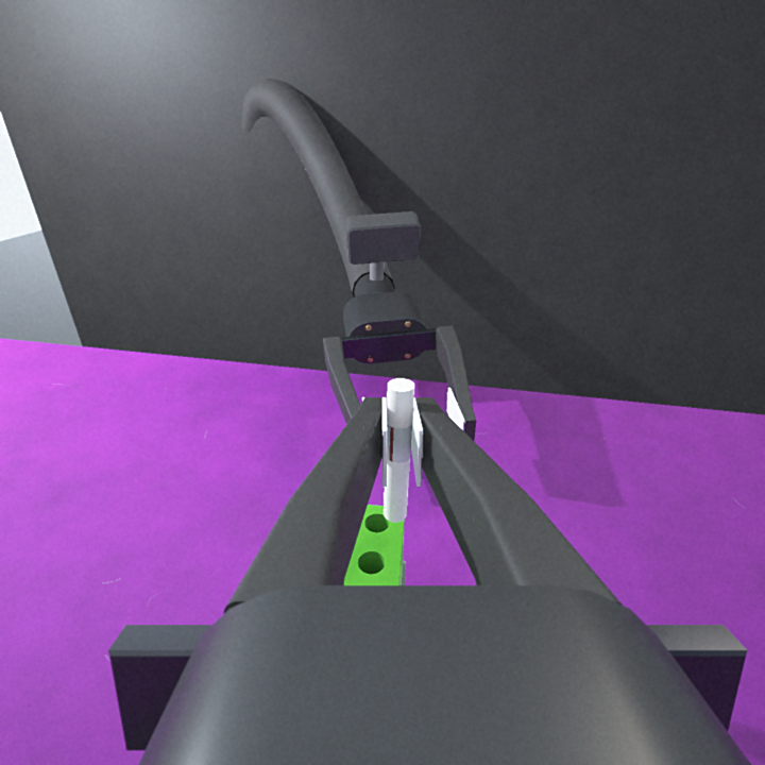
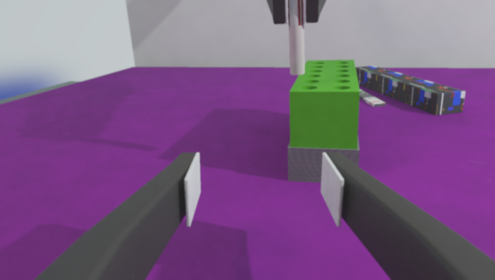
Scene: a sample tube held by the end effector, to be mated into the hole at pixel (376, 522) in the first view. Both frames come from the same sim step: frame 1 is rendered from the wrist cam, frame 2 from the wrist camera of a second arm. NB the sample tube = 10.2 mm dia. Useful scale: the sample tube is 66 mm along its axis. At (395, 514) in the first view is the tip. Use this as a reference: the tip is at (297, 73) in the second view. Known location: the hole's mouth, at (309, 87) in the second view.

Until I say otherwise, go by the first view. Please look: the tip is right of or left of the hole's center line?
Right
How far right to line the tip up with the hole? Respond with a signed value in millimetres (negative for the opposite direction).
-8.2
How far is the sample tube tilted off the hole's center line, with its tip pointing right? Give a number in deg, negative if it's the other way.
-1
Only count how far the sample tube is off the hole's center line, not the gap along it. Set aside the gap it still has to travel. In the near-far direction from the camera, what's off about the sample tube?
It's too near the camera.
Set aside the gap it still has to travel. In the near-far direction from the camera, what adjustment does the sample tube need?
Move it farther from the camera.
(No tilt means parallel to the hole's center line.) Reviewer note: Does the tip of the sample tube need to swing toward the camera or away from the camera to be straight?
The tip needs to swing 2° away from the camera.
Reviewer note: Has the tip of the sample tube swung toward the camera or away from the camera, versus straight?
The tip has swung 2° toward the camera.
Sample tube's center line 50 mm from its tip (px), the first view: (399, 420)
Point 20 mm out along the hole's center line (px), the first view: (376, 490)
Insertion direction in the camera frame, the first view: [0.00, 0.87, 0.50]
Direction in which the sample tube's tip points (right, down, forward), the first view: [-0.02, 0.88, 0.47]
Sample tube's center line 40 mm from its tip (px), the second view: (295, 14)
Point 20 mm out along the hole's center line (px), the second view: (309, 58)
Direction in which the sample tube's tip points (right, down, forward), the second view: [0.07, 0.93, 0.36]
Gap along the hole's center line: 9.1 mm
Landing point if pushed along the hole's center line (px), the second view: (297, 86)
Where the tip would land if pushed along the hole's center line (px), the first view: (394, 529)
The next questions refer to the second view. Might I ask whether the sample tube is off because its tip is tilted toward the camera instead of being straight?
No
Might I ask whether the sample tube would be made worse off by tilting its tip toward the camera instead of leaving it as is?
No
